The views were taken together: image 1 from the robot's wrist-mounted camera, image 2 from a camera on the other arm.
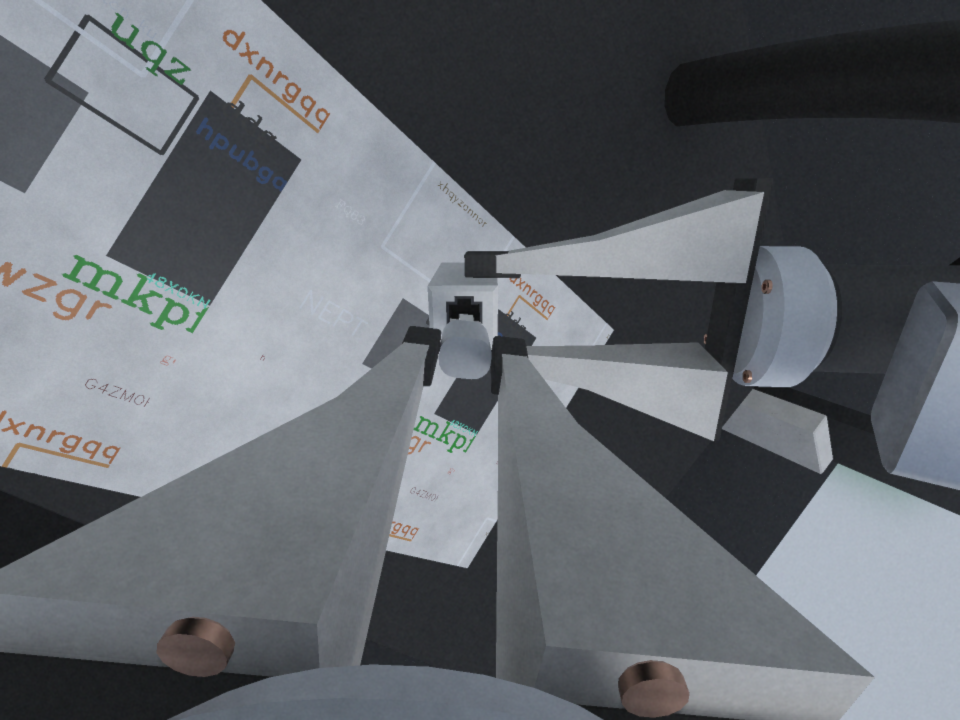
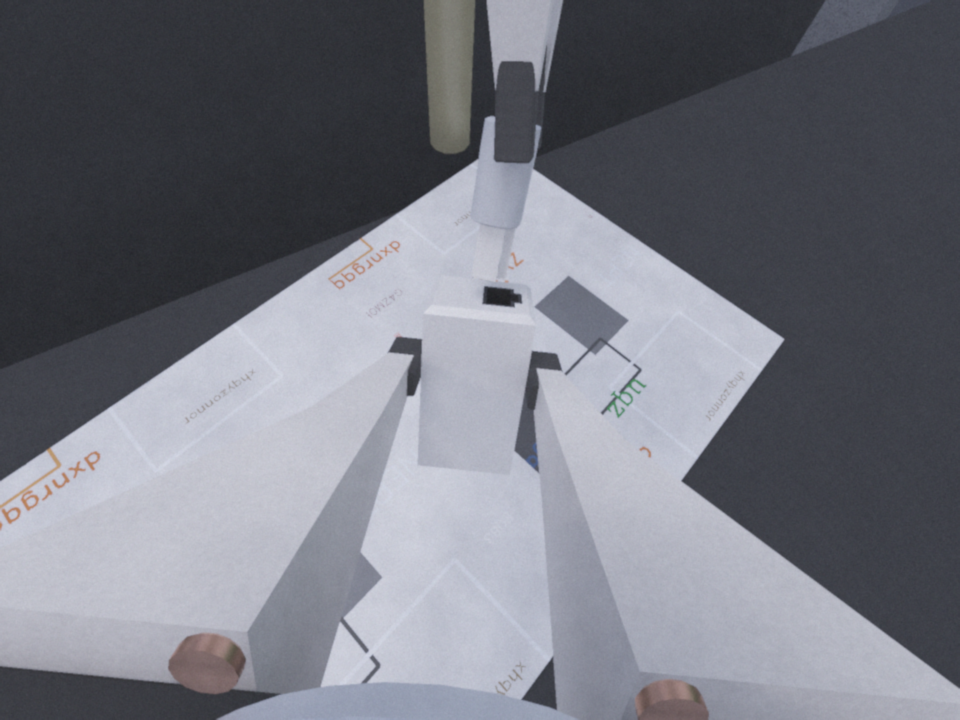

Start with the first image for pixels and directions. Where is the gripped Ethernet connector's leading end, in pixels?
(464, 328)
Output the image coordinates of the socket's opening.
(464, 313)
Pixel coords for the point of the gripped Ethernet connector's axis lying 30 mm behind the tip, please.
(465, 351)
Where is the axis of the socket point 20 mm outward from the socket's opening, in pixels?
(461, 328)
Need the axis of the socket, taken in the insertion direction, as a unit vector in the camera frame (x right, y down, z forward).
[0.02, -0.36, 0.93]
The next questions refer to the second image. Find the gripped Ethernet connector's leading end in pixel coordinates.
(486, 272)
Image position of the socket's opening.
(498, 296)
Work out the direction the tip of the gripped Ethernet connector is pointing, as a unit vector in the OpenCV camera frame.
[-0.16, 0.82, 0.55]
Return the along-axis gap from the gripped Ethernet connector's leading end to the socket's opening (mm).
6.9 mm
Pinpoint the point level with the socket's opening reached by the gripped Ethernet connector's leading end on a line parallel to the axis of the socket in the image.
(484, 295)
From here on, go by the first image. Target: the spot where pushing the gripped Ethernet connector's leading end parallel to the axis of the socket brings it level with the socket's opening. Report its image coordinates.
(465, 323)
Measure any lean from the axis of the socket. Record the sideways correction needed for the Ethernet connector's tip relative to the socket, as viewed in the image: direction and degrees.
Right, 2°
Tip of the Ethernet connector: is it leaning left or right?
Left.
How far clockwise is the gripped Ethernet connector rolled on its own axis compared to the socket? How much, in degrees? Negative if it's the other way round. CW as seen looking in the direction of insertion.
7
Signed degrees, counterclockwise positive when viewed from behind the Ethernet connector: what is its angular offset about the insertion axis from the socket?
-7
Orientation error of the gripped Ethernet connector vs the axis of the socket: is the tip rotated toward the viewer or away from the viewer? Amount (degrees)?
away, 4 deg
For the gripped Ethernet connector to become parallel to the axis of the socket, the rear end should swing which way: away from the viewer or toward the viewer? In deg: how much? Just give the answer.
away, 4 deg
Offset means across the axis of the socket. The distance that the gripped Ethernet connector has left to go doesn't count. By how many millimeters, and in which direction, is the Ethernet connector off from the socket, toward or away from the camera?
4.0 mm away from the camera
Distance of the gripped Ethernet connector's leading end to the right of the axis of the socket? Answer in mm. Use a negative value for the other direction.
1.2
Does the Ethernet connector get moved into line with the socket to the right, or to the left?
left
